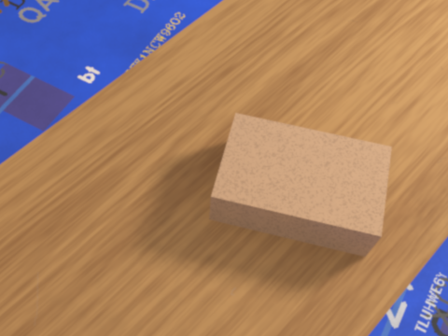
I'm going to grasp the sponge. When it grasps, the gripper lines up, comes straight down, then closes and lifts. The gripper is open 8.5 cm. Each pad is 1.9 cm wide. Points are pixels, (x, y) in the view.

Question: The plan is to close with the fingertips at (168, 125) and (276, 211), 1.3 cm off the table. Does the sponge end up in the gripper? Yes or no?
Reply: No
